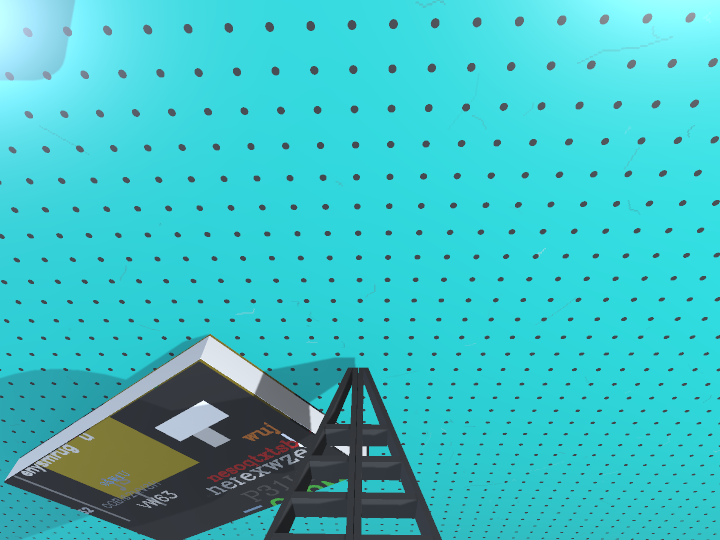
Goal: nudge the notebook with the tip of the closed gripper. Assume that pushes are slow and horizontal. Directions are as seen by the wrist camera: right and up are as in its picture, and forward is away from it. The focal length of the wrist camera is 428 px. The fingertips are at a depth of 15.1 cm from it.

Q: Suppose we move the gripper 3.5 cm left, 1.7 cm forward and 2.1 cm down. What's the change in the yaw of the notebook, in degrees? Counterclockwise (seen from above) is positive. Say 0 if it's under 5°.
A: 0

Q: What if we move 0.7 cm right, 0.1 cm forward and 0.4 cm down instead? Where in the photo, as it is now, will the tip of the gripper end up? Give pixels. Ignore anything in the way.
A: (378, 384)

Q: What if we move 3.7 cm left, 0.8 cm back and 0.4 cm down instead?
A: (247, 391)
